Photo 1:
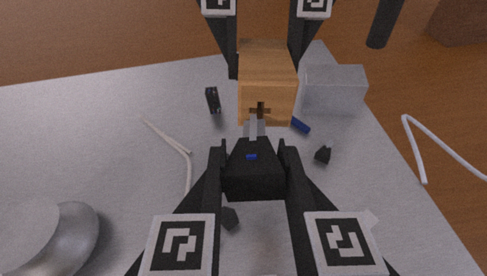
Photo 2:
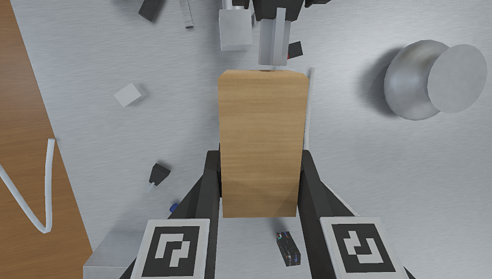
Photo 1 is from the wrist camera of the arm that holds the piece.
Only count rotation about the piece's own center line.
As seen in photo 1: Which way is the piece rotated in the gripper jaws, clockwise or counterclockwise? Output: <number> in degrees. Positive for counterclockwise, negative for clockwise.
10
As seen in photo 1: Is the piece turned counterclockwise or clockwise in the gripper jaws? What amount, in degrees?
counterclockwise, 10 degrees
